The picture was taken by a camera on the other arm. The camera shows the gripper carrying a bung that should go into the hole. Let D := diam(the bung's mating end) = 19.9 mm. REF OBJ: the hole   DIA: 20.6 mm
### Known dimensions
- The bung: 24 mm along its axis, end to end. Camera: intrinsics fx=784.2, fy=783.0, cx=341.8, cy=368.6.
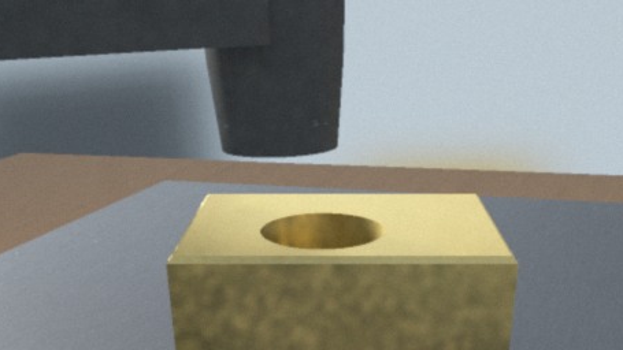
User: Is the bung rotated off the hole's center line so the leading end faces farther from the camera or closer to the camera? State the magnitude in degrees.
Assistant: Closer, 2 deg

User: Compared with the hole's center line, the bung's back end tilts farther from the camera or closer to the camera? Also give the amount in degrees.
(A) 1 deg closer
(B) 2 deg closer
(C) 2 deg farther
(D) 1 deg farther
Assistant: C

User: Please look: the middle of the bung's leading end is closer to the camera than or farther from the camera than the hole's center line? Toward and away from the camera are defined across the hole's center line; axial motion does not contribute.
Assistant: Closer

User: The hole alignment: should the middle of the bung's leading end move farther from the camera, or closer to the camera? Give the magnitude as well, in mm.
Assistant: Farther, 4.5 mm

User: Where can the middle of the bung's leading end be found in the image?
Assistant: [280, 147]

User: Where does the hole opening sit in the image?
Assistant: [322, 229]

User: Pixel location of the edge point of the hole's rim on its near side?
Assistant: [324, 249]

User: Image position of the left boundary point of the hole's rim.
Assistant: [260, 230]

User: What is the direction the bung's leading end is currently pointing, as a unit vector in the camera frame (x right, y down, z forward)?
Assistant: [0.02, 0.90, 0.42]

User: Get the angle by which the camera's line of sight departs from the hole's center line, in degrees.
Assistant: 73 deg

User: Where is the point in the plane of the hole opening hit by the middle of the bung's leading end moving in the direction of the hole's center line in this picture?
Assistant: [283, 238]

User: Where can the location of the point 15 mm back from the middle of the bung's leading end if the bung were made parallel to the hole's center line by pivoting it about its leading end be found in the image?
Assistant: [276, 41]

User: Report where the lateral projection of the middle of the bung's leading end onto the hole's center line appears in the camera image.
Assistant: [321, 141]
